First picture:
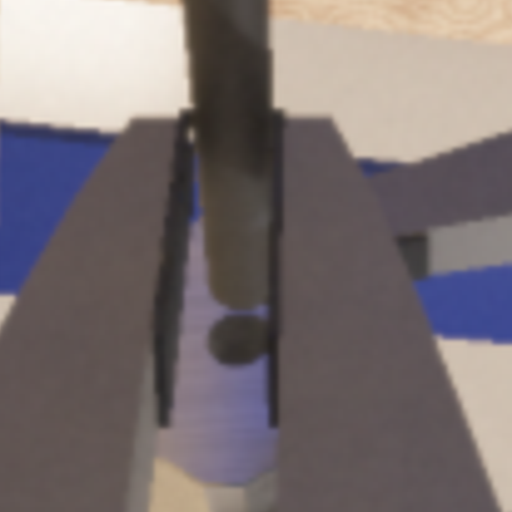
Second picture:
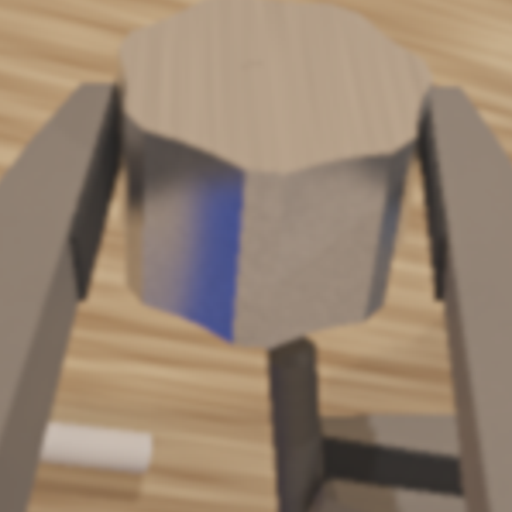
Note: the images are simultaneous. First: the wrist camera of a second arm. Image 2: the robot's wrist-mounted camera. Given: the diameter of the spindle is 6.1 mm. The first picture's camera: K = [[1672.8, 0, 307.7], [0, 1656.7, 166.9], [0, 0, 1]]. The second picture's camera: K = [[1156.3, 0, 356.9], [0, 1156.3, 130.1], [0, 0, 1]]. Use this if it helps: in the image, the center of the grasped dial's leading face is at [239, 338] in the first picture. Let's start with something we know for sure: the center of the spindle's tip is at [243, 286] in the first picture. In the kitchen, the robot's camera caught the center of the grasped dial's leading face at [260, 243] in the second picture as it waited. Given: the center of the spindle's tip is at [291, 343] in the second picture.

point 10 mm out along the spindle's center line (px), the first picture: [246, 342]
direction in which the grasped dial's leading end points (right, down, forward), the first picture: [-0.12, -0.66, -0.74]
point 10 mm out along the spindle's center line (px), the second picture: [287, 274]
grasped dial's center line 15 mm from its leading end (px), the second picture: [270, 133]
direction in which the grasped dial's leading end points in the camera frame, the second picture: [-0.12, 0.81, 0.58]
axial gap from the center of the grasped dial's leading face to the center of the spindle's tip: 14 mm
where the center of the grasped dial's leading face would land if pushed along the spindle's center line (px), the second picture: [267, 341]
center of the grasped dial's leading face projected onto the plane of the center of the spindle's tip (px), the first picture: [234, 260]

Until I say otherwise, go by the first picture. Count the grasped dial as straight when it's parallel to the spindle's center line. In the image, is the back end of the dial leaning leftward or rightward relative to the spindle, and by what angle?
Rightward, 6°

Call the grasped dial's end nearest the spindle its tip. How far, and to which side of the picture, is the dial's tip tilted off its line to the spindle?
6° to the left

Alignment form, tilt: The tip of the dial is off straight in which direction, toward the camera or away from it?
The tip is off straight by 7° away from the camera.

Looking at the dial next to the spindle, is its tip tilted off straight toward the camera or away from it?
Its tip is tilted off away from the camera.

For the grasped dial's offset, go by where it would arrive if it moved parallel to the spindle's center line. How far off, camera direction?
3 mm too far from the camera.
